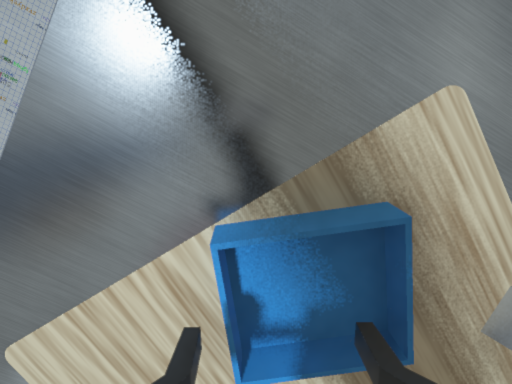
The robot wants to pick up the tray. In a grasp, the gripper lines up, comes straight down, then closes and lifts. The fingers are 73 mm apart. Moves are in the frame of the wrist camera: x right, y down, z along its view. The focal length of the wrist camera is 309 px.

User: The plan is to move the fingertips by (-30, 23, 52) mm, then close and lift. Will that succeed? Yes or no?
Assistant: No
